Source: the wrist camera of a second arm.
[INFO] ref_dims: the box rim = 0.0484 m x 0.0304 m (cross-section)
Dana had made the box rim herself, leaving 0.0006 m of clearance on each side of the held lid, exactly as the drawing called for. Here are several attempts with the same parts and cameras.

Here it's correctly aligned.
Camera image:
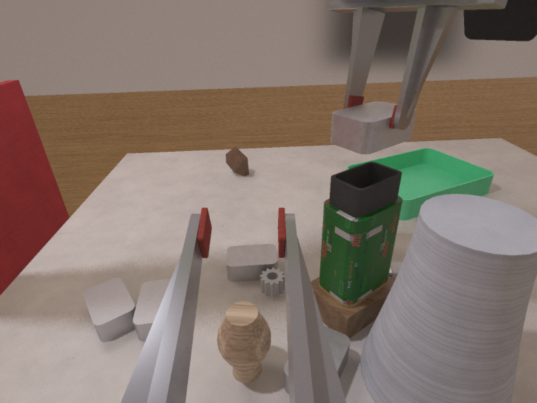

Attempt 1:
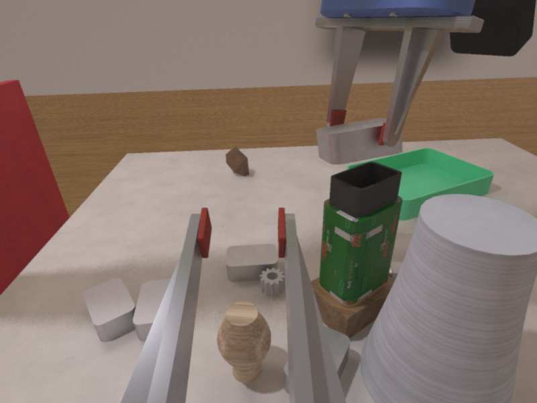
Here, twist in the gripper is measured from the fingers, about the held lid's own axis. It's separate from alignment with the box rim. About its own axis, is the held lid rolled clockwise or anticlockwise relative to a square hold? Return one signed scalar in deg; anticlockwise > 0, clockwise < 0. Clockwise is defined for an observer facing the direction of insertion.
-24
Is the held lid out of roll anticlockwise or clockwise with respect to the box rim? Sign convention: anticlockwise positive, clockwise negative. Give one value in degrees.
-24
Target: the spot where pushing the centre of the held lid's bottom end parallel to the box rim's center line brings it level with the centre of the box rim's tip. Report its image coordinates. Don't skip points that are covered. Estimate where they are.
(356, 175)
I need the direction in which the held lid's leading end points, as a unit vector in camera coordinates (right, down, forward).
[0.14, 0.93, 0.33]
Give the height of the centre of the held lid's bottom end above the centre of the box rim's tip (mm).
16.1 mm

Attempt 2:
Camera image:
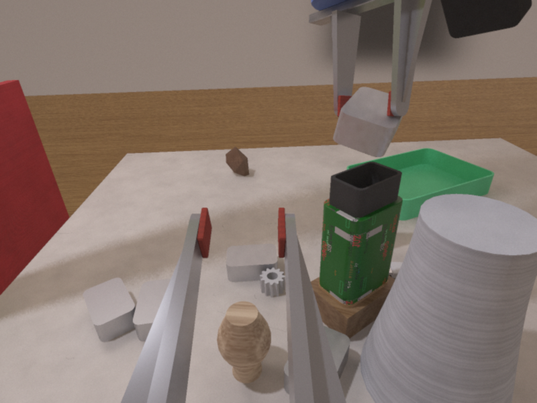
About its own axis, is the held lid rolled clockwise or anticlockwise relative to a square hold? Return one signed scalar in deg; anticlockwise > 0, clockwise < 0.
27
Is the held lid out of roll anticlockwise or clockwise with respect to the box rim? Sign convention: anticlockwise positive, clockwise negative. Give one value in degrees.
27
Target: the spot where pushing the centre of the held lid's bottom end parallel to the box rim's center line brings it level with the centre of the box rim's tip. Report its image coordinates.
(361, 176)
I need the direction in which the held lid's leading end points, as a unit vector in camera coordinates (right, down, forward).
[-0.12, 0.74, 0.66]
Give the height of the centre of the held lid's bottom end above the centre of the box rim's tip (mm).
32.4 mm

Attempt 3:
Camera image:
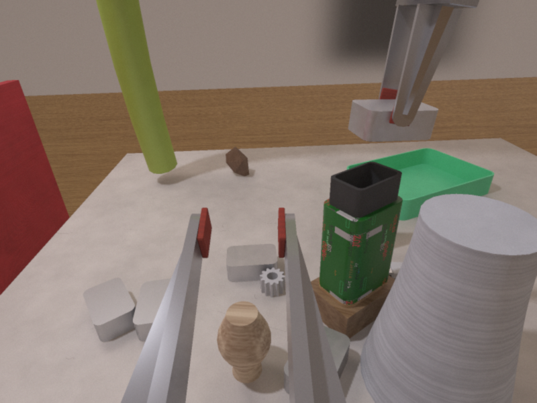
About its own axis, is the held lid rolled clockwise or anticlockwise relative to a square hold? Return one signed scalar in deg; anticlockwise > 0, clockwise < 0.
18
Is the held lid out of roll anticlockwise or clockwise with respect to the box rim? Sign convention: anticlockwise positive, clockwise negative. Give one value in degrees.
-24
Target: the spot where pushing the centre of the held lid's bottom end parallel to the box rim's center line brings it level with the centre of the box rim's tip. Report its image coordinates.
(383, 167)
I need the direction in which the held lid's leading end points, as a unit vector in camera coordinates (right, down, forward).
[-0.04, 0.88, 0.48]
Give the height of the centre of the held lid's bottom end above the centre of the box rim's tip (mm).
26.9 mm

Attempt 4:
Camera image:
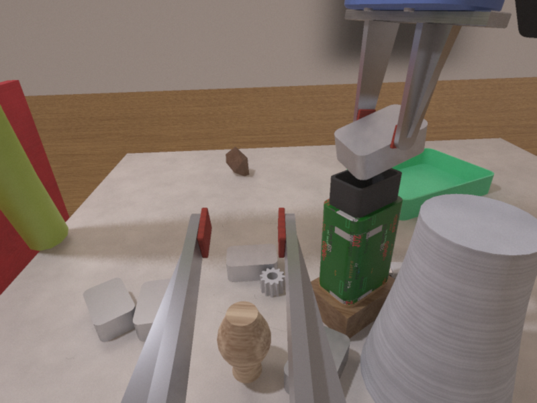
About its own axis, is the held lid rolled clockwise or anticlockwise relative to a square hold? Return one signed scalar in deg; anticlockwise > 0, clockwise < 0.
-1
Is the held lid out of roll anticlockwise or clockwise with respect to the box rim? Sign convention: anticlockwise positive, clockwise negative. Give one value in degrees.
-15
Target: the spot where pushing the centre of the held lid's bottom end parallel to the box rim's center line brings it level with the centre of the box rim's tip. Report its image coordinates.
(375, 179)
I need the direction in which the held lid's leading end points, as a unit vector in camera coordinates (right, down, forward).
[0.22, 0.68, 0.70]
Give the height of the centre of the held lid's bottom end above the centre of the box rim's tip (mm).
19.6 mm

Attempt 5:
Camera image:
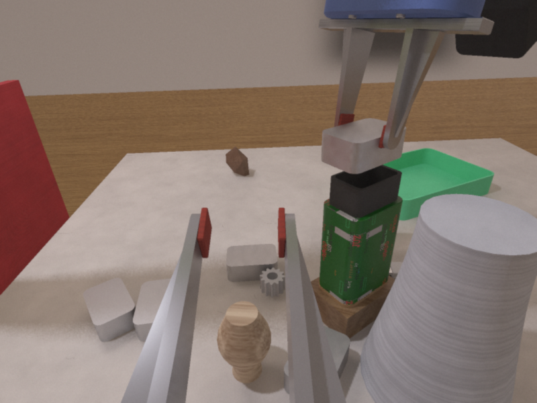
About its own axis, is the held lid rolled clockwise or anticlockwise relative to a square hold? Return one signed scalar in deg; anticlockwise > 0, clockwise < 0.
0
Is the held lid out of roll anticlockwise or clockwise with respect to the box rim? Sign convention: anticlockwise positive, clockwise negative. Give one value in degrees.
0
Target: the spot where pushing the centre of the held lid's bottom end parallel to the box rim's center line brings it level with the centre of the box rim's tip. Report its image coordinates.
(359, 177)
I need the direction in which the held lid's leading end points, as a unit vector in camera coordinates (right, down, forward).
[0.03, 0.87, 0.49]
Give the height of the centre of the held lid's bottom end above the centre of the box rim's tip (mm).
15.2 mm

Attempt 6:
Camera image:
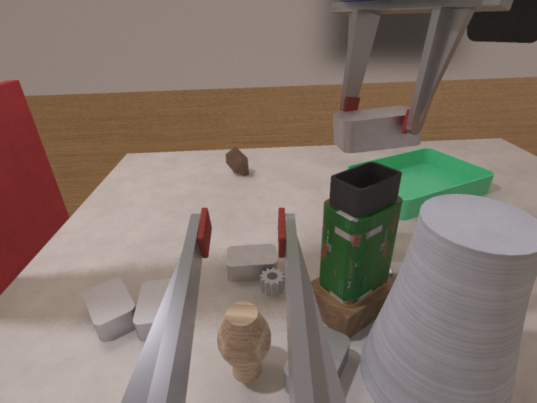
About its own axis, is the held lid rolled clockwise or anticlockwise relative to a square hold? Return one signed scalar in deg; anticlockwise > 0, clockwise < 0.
-31
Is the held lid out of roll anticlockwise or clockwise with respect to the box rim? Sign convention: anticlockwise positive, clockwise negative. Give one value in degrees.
-31
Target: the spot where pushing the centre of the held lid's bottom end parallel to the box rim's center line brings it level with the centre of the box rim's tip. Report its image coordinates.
(370, 176)
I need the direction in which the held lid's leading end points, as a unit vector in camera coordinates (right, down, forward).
[0.10, 0.91, 0.41]
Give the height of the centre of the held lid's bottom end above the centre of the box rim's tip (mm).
25.3 mm

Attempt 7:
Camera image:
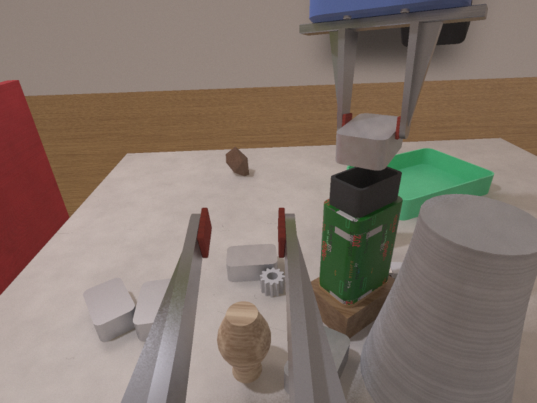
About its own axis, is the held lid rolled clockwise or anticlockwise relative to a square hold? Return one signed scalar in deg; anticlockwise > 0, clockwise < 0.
1
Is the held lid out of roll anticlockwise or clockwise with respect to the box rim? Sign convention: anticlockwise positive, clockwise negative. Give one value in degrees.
21
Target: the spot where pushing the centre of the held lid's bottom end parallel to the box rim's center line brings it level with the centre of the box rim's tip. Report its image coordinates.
(366, 174)
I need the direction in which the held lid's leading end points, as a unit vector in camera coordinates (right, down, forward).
[0.06, 0.86, 0.51]
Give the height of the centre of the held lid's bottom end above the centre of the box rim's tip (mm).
16.6 mm
